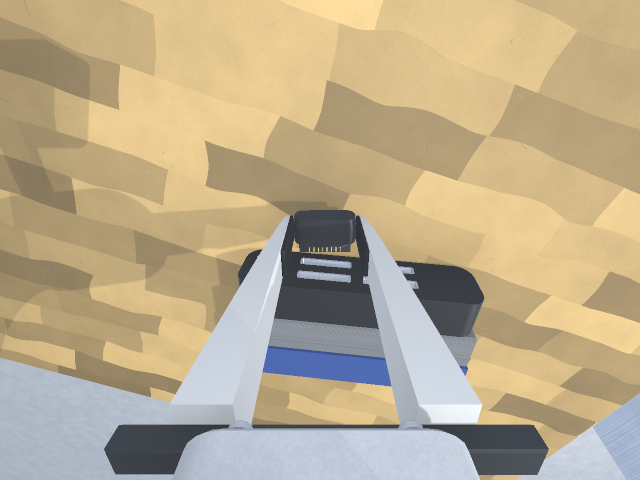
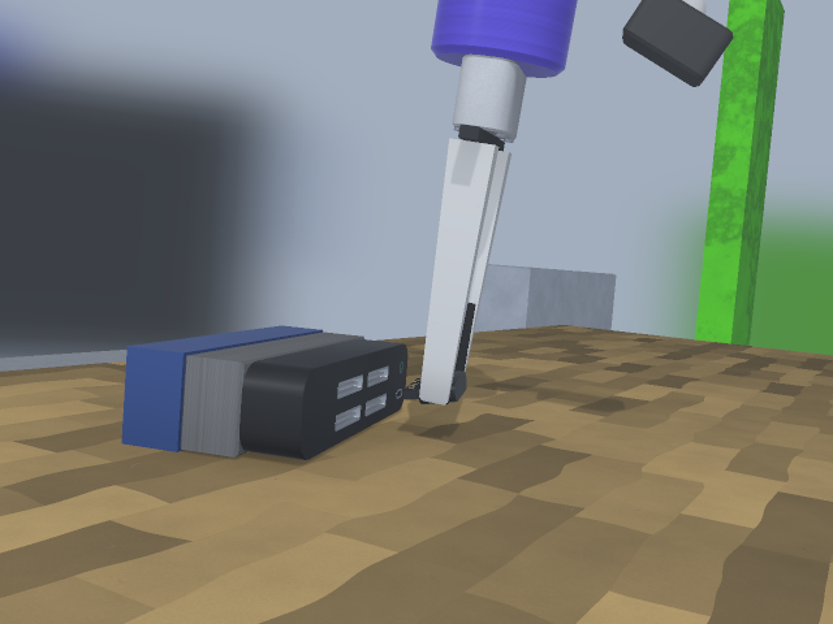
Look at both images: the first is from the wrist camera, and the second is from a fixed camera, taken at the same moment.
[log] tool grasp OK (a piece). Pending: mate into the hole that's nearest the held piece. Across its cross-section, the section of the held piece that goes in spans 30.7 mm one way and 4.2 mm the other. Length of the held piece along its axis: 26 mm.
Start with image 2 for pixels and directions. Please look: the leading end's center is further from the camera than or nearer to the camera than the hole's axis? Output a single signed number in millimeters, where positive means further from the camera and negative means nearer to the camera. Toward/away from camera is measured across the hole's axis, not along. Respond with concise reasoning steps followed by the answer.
Image 2: leading end at (409, 388), hole at (378, 376)
Image 1: leading end at (324, 249), hole at (324, 276)
Let g be the gap along the axis, d the offset away from image 2's camera, and s the offset downward in image 2
s ≈ 4.5 mm
In image 2 it looks 16.4 mm out along the axis: 0.96 g + 0.29 d = 16.4
In image 1 it looks -0.5 mm across the axis (right is positive): -0.98 d + 0.2 s = -0.5
Solving: g = 16.7 mm, d = 1.4 mm
Answer: 1.4
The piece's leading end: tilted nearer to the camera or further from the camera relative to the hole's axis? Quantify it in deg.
1° nearer
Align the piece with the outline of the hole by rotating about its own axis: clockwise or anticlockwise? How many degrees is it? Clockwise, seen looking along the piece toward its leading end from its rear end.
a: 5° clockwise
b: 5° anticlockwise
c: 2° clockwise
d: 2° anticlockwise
a
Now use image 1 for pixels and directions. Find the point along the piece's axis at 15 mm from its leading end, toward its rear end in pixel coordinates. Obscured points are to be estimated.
(324, 230)
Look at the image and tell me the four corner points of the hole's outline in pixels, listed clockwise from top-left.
(299, 271), (349, 276), (349, 281), (298, 276)
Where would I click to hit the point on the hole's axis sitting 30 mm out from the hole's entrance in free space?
(326, 234)
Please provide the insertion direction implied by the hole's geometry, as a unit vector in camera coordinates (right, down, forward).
[-0.05, 0.87, 0.50]
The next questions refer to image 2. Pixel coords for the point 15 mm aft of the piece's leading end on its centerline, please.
(439, 387)
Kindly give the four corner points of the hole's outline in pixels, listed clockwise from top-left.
(368, 374), (388, 368), (387, 377), (368, 384)
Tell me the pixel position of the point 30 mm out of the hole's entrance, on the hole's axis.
(435, 382)
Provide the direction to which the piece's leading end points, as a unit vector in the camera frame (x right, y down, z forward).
[-0.97, 0.07, 0.23]
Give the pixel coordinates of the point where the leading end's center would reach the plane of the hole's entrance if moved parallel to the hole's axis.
(378, 385)
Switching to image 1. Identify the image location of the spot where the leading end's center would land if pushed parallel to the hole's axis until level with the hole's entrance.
(323, 271)
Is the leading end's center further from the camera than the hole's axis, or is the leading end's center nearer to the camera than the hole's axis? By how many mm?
4.7 mm further
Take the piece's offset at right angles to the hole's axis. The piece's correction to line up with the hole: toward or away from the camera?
Toward
